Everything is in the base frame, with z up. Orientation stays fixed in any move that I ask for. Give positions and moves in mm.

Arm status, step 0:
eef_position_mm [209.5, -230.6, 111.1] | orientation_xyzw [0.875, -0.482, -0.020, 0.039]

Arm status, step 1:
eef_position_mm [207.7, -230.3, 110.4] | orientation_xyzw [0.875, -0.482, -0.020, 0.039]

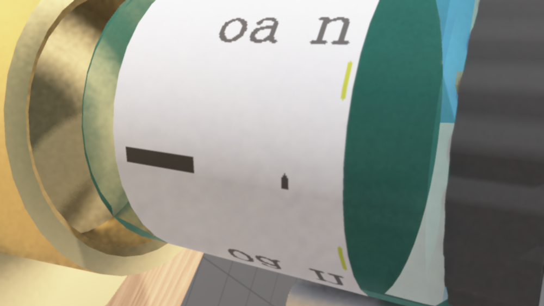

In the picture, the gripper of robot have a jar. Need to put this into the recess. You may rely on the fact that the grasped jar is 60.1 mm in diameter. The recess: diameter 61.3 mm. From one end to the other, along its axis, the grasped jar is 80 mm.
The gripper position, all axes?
[207.7, -230.3, 110.4]
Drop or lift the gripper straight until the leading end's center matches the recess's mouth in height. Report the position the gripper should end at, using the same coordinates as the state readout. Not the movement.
[207.7, -230.3, 101.8]
